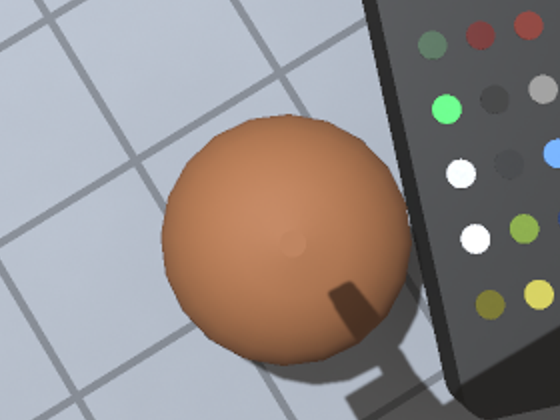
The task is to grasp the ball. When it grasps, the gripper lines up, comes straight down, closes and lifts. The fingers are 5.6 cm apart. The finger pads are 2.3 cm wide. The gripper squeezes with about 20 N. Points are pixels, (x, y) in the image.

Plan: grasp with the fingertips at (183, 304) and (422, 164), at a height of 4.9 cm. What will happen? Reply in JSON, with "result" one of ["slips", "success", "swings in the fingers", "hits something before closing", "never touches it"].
{"result": "slips"}
